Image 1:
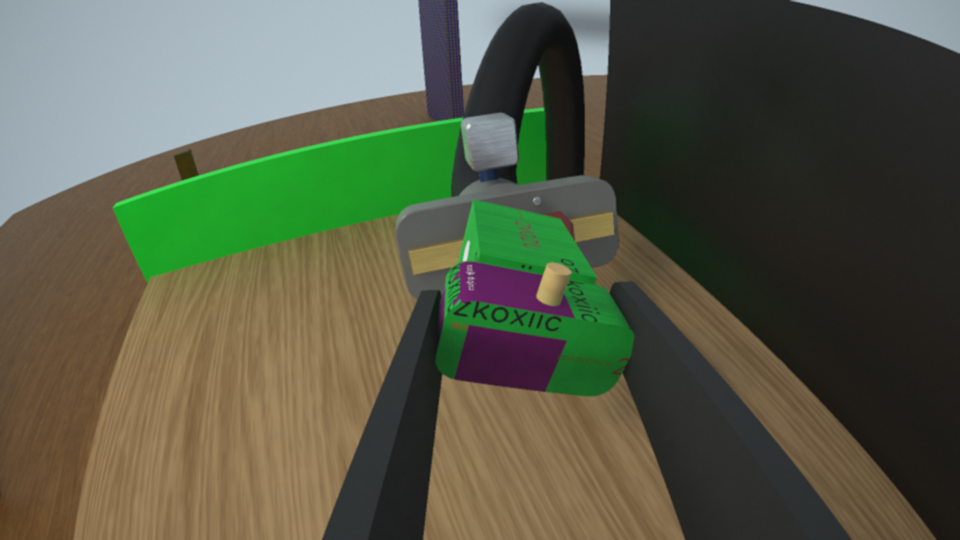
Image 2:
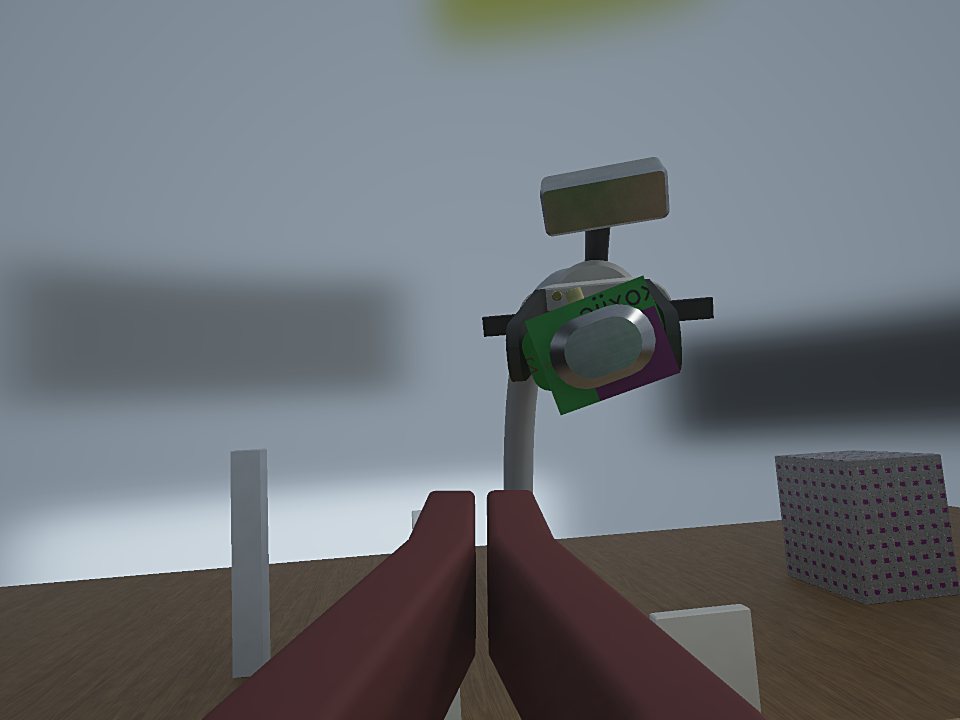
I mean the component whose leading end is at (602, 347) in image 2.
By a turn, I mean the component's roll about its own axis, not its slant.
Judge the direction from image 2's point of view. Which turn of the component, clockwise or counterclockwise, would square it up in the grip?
clockwise
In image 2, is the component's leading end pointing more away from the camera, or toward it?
toward
